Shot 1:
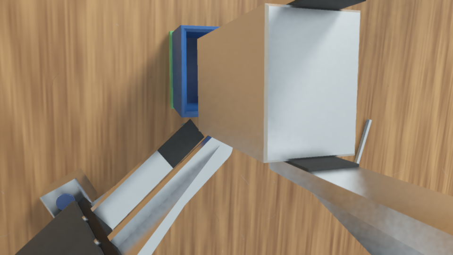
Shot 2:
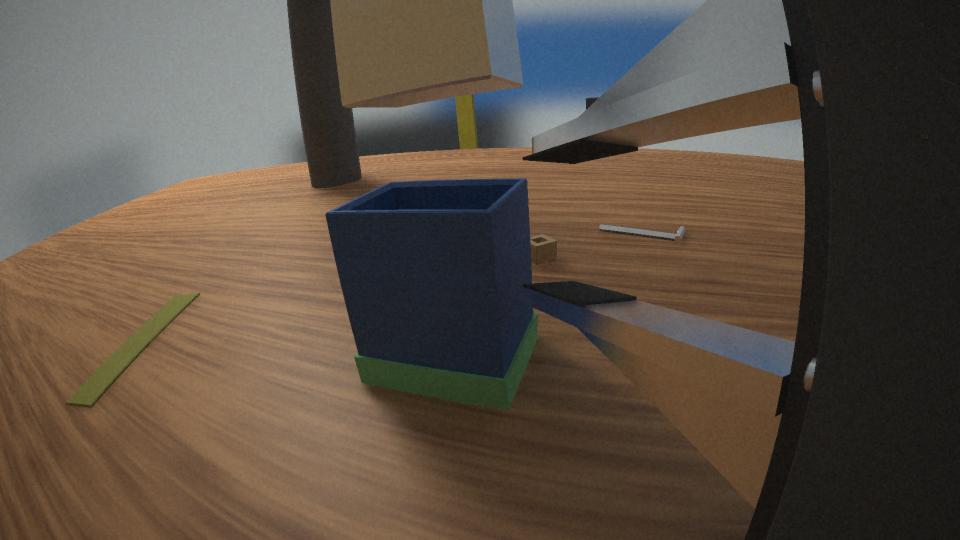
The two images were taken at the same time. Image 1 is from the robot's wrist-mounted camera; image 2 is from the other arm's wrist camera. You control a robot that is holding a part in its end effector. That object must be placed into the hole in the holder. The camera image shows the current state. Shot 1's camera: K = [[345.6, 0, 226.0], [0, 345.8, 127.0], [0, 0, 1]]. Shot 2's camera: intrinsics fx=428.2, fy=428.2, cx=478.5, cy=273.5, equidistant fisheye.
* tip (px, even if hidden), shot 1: (227, 85)
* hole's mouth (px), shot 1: (214, 72)
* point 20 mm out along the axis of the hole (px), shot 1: (222, 73)
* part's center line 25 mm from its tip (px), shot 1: (245, 85)
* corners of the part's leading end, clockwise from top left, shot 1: (198, 41), (255, 43), (255, 126), (199, 128)
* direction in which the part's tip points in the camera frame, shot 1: [-0.32, -0.11, 0.94]
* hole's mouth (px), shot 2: (429, 193)
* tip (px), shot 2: (436, 94)
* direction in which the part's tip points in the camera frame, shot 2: [0.12, 0.94, 0.32]
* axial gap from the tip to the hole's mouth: 31.0 mm
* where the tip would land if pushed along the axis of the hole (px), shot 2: (447, 192)
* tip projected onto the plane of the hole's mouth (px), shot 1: (215, 82)

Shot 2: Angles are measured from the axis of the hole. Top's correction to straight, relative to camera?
6° toward the camera.

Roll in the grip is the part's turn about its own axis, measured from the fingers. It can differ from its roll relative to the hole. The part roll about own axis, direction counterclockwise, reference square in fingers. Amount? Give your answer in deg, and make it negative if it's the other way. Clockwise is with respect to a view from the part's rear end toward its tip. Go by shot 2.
0

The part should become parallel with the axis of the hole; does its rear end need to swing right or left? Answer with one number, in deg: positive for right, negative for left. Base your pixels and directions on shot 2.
1

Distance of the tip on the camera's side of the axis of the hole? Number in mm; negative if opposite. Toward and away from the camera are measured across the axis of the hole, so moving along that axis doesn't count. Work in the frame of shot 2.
2.2

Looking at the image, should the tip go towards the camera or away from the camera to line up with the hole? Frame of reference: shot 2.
away
